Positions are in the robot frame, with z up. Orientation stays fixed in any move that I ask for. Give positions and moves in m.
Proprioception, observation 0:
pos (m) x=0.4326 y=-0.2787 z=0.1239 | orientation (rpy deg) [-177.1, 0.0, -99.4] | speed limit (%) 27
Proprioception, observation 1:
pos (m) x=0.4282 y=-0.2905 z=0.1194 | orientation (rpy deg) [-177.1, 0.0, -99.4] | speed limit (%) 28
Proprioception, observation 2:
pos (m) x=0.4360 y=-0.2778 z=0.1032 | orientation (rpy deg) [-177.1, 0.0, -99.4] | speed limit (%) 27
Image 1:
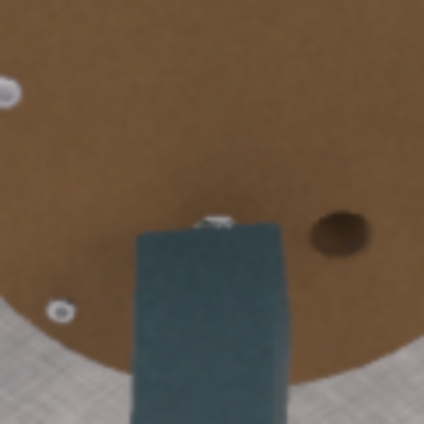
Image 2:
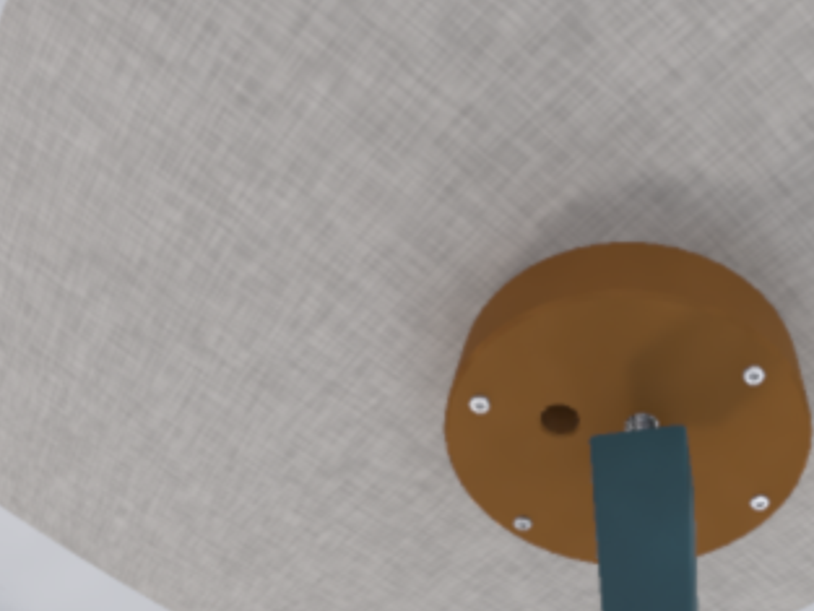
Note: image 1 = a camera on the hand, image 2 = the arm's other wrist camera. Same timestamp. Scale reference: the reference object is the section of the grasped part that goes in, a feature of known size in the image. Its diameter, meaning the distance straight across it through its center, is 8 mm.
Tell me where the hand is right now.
x=0.4360 y=-0.2778 z=0.1032
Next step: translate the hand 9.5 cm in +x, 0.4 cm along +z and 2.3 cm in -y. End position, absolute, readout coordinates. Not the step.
x=0.5310 y=-0.3008 z=0.1072
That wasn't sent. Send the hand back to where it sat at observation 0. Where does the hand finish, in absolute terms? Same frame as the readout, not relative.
x=0.4326 y=-0.2787 z=0.1239
